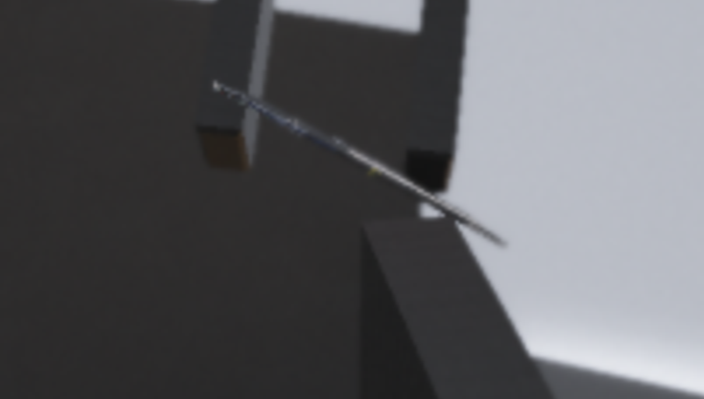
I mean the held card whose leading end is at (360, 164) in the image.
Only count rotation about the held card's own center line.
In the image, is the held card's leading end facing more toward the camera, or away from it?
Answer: Toward
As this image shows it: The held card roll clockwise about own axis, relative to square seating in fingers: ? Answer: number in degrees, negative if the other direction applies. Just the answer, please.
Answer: 22
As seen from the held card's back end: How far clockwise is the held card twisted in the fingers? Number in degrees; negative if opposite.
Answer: -22
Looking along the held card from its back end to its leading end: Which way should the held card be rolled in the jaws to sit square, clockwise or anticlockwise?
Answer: Clockwise
